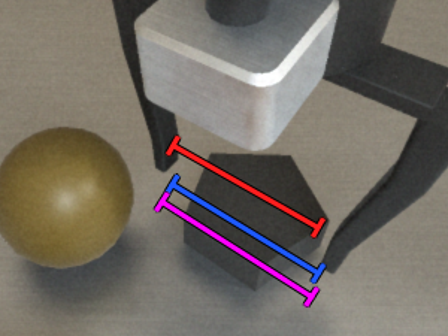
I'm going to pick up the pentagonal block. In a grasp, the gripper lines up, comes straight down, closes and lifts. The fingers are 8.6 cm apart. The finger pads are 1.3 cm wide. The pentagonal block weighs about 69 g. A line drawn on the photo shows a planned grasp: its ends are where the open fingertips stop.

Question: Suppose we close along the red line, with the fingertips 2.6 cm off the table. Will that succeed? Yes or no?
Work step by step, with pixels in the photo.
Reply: Open fingertips: (173, 145) and (318, 227)
Way in: clear.
Between the pads: nothing. They close 0.2 cm short of it.
Answer: No
